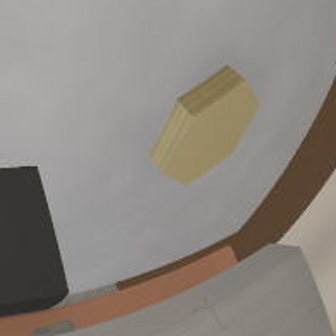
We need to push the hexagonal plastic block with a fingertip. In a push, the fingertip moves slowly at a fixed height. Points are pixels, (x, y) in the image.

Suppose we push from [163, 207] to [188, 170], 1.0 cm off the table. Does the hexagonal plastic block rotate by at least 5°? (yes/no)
no
